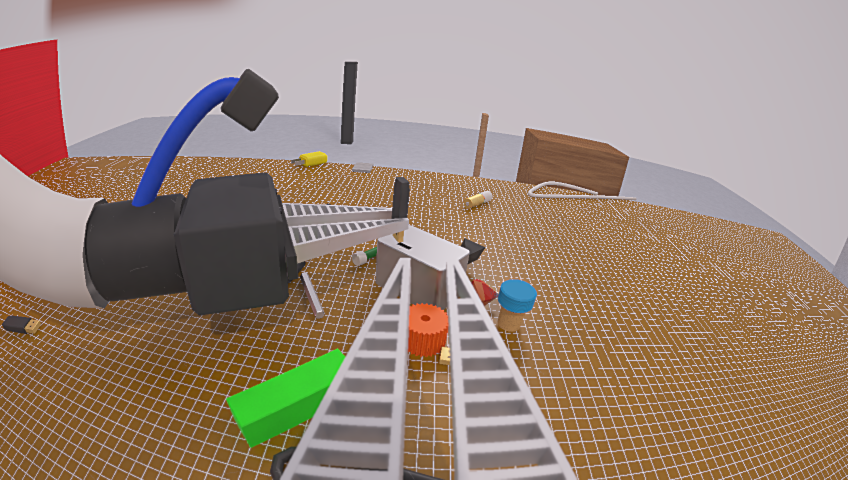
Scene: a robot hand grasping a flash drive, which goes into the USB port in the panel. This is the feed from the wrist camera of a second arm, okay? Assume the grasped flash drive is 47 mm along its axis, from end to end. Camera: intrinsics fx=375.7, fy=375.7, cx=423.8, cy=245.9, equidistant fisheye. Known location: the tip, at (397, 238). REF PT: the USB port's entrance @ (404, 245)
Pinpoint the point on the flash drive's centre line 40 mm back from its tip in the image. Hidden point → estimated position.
(401, 189)
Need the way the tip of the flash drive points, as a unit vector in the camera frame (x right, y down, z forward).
[-0.10, 0.87, 0.48]
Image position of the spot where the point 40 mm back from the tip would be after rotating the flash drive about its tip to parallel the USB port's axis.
(401, 189)
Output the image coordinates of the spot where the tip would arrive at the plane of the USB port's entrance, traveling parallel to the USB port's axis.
(397, 245)
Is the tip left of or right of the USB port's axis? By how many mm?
Left, 5.6 mm
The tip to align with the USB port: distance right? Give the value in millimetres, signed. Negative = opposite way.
5.6
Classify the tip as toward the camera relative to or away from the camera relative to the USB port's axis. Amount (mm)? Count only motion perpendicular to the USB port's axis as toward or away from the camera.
Toward, 1.0 mm
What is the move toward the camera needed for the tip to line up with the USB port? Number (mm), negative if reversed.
-1.0
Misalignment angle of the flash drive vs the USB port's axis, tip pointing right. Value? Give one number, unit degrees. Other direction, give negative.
0
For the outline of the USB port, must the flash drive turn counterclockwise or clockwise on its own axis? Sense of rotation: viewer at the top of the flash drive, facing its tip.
Counterclockwise
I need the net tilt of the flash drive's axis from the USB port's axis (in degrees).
0°
